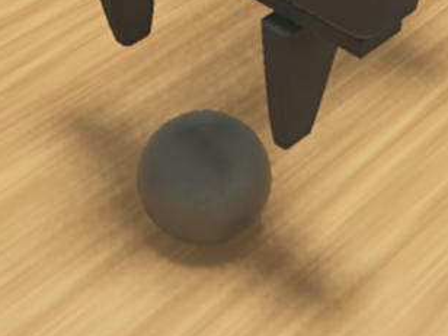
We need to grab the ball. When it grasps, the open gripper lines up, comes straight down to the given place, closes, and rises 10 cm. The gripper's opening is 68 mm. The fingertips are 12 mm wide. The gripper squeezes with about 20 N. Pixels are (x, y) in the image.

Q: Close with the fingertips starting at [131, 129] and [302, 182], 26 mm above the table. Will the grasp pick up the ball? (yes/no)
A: yes
